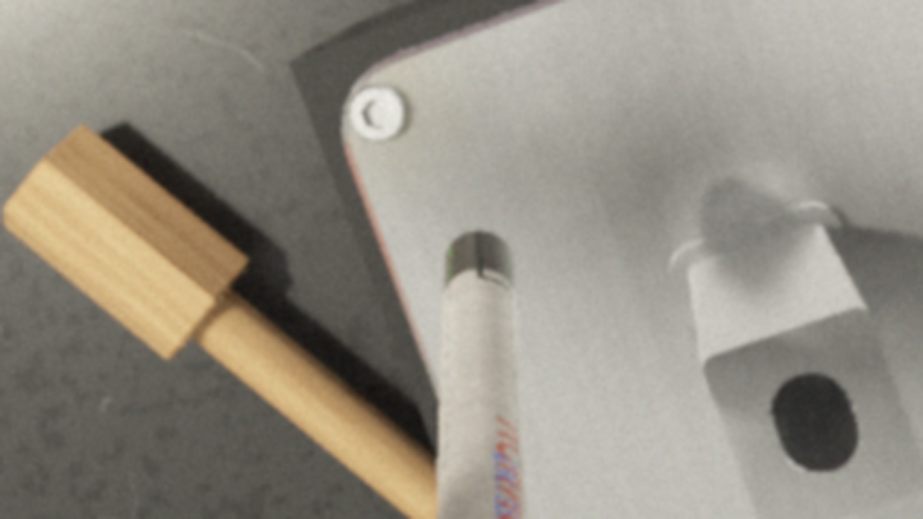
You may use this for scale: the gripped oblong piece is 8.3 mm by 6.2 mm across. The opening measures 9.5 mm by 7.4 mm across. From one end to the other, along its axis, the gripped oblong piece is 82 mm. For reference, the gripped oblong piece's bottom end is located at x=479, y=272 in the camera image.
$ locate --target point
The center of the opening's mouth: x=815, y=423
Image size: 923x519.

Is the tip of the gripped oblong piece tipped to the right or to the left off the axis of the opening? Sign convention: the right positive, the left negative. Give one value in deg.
-5

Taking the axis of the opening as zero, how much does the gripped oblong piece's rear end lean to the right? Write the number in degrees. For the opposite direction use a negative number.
+5

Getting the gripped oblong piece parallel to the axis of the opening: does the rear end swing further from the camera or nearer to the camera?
Nearer

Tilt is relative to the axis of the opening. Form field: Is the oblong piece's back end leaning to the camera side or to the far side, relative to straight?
The back end leans 13° to the far side.

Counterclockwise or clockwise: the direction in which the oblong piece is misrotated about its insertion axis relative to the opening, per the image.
clockwise

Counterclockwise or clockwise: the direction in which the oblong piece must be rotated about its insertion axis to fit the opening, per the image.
counterclockwise

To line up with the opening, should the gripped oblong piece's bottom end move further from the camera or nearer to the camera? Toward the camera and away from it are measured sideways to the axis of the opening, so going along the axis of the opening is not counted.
Further

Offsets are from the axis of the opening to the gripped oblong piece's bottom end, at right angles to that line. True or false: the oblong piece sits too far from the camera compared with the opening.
False

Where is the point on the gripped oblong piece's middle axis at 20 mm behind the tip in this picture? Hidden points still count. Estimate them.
x=480, y=385

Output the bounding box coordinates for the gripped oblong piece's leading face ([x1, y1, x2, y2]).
[444, 230, 513, 314]

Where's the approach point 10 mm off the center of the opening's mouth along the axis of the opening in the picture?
x=828, y=461

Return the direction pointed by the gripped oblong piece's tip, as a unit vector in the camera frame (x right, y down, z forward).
[-0.01, -0.28, 0.96]

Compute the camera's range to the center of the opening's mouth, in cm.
16.6 cm

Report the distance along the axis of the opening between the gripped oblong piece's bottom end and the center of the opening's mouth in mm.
6 mm

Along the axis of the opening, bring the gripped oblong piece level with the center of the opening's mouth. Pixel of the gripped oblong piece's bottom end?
x=484, y=258
